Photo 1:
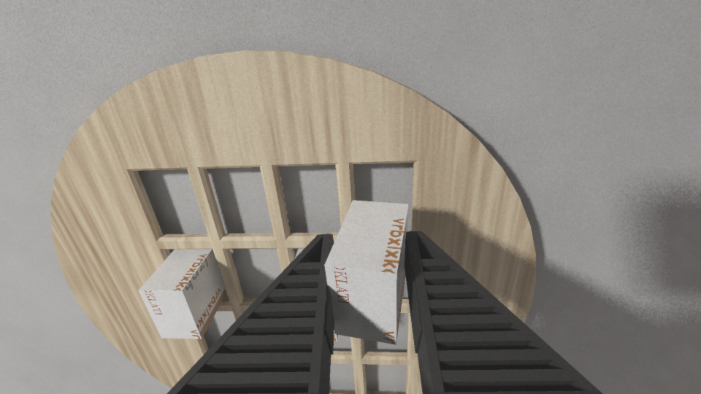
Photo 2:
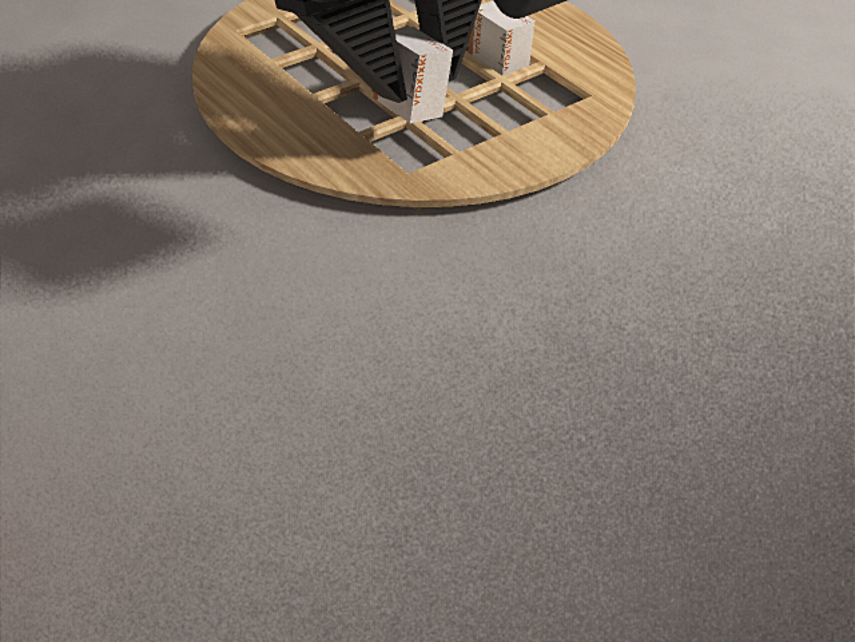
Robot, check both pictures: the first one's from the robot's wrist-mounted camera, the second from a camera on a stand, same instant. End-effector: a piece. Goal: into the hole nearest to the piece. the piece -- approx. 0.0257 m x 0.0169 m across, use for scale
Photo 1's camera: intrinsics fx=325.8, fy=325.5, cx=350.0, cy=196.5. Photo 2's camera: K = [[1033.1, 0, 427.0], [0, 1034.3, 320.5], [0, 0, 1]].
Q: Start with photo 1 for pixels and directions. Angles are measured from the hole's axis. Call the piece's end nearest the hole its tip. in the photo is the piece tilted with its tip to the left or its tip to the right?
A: right
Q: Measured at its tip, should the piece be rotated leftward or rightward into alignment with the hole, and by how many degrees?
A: Leftward, 10°
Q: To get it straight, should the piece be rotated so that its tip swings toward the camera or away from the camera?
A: Away from the camera
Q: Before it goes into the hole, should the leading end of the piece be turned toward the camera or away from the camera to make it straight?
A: away
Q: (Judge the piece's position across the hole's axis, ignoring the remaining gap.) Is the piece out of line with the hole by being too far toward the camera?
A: No
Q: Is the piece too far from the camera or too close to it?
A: Too far from the camera, by 2.5 mm.
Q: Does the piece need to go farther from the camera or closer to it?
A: Closer to the camera, by 2.5 mm.
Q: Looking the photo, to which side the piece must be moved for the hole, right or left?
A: Right
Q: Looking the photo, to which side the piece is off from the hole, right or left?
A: Left
